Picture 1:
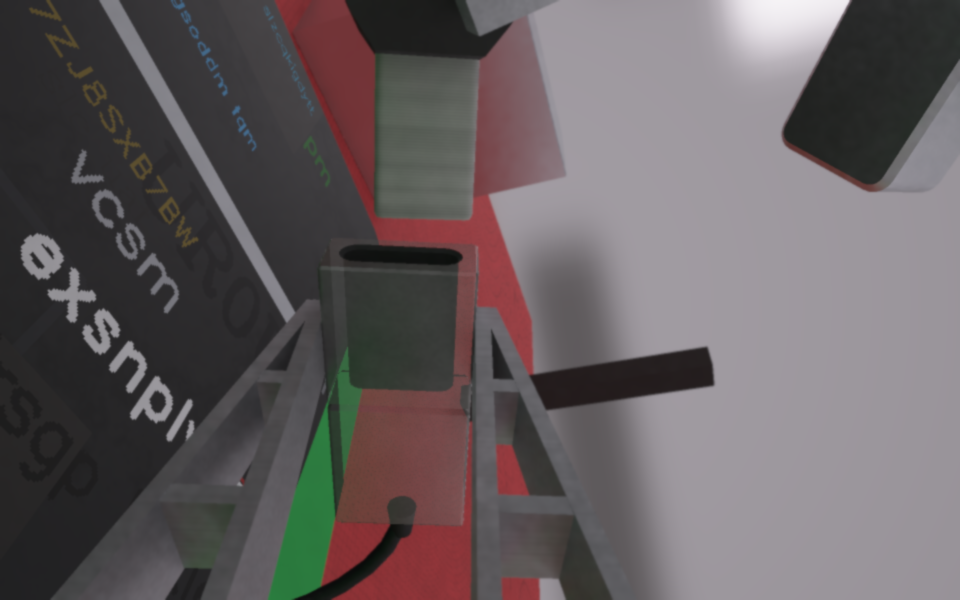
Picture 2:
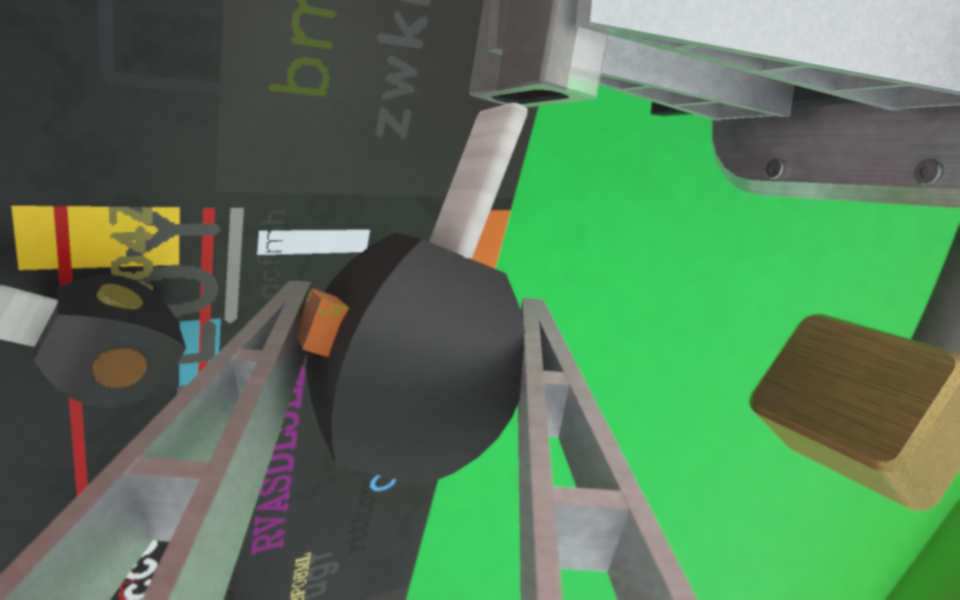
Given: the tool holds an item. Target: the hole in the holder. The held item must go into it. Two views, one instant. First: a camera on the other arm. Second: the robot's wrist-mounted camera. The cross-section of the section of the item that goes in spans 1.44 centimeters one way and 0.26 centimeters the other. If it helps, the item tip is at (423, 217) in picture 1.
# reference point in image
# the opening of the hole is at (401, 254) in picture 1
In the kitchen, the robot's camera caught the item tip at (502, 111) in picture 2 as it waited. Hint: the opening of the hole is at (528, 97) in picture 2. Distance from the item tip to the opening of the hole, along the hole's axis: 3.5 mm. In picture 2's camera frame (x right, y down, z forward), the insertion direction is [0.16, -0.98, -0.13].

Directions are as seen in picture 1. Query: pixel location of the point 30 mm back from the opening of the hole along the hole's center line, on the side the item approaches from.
(400, 27)

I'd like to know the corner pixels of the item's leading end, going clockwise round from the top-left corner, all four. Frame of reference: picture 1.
(377, 215), (467, 217), (469, 220), (377, 217)

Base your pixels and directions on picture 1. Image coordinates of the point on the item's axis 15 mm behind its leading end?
(426, 111)

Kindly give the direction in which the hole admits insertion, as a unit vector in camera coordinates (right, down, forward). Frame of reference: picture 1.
[-0.05, 0.87, 0.49]

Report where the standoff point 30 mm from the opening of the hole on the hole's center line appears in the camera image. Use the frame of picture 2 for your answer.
(495, 287)

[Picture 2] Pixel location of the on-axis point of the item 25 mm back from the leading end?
(441, 269)

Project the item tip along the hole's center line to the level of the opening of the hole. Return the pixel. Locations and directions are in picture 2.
(506, 87)

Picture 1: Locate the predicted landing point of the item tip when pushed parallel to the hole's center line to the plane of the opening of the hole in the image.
(423, 239)

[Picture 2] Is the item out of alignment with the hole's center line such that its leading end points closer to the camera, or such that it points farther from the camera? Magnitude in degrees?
7 degrees farther

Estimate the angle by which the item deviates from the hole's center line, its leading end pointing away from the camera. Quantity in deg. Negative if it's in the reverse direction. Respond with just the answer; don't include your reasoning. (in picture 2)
7

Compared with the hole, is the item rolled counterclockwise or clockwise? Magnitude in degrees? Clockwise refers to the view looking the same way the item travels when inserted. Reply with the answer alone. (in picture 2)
6 degrees counterclockwise

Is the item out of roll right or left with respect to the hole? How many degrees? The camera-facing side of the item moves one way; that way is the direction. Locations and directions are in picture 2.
6 degrees left

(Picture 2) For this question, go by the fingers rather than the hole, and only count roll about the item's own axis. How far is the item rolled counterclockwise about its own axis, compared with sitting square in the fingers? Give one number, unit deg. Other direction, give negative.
-23

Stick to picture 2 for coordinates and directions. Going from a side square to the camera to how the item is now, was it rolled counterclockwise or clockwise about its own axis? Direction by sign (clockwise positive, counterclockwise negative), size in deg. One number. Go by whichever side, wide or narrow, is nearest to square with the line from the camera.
20

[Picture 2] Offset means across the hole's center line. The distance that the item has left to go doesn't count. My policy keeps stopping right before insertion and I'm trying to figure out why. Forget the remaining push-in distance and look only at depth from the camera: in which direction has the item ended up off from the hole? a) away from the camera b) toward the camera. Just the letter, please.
b

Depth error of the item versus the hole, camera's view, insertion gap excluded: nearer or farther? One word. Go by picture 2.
nearer

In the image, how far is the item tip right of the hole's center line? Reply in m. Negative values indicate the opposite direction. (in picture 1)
0.0032

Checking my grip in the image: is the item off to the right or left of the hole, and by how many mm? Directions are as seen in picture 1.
Right, 3.2 mm
